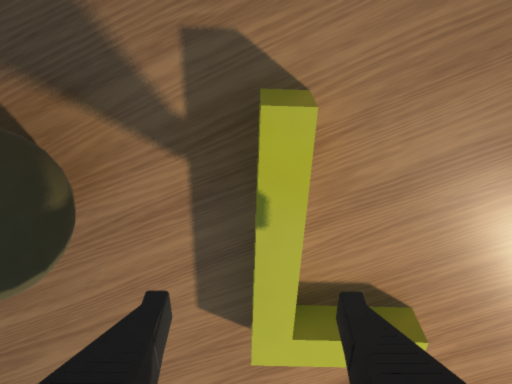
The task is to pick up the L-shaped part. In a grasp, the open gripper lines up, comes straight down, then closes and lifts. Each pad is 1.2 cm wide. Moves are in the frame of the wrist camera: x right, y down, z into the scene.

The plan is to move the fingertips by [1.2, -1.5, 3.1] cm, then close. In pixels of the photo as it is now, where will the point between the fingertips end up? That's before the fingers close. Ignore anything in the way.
[280, 253]

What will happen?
It's held firmly, and lifts cleanly.

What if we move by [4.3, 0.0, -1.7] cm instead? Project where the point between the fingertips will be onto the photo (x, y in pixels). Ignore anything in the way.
[380, 319]

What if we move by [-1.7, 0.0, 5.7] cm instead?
[222, 273]

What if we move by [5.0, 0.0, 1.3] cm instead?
[374, 295]

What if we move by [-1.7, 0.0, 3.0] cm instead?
[217, 286]

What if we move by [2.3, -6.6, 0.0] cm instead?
[313, 132]

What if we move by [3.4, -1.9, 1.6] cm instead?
[334, 250]

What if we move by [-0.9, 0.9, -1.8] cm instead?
[228, 348]
